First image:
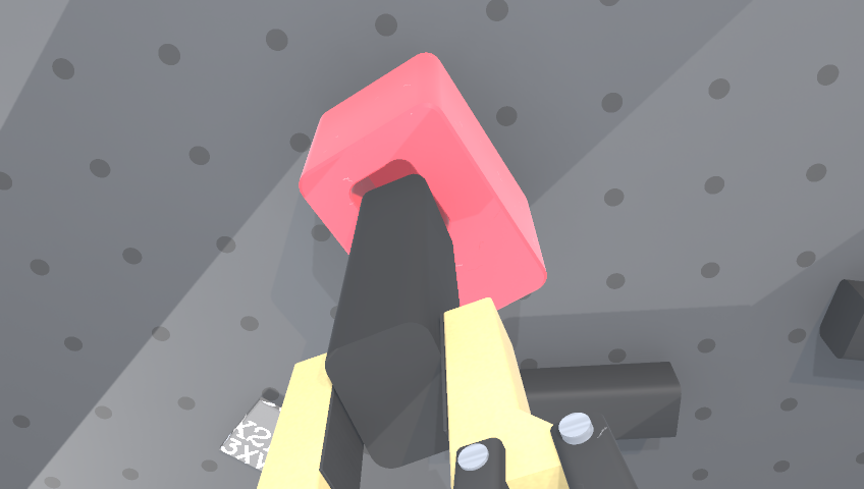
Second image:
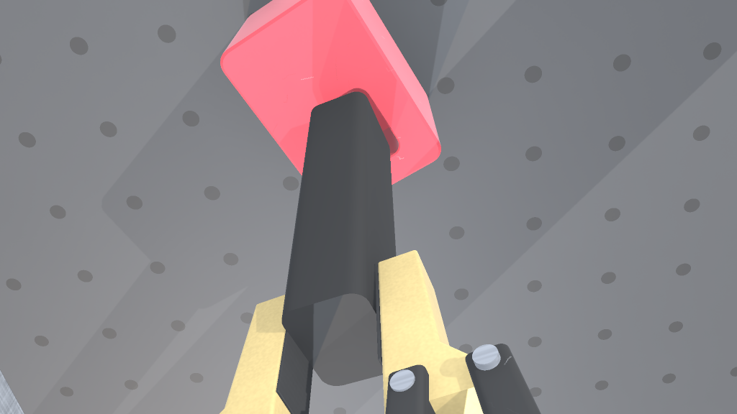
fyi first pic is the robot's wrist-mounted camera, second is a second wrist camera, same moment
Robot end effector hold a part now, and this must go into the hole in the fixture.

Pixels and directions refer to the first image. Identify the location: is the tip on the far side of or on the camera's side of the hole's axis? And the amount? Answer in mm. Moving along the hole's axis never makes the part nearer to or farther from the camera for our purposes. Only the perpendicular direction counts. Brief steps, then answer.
The first image: tip at [407, 224], hole at [400, 209]
The second image: tip at [351, 132], hole at [357, 132]
Let g be the gap along the axis, d the offset away from the first image's camera, and s the offset to the right in the first image
s ≈ 2.3 mm
In the first image it looks 4.3 mm out along the axis: 0.45 g + 0.89 d - 0.01 s = 4.3
In the second image it looks -0.1 mm out along the axis: 0.38 g - 0.92 d - 0.04 s = -0.1
Solving: g = 5.3 mm, d = 2.2 mm
Answer: Far side, 2.2 mm
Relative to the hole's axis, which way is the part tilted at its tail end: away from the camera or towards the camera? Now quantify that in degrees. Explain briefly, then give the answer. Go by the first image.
If it were straight, the part would be seen about 28° from end-on
It's seen about 20° from end-on
Its tail end leans 28 - 20 = 8° towards the camera, so its tip points away from the camera
Answer: Towards, 8°
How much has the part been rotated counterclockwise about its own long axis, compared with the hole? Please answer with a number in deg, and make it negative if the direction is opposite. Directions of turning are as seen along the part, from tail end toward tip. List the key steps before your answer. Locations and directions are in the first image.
Across its tip, its midline runs from [376, 236] to [439, 211]
Matched to the hole, that would run from [378, 241] to [437, 206]
So it's rolled about 10° clockwise
Answer: -10
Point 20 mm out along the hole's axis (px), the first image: [398, 241]
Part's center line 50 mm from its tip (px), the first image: [404, 296]
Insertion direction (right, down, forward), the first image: [-0.01, -0.49, 0.87]
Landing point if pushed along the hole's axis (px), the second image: [351, 126]
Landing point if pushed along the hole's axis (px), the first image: [408, 216]
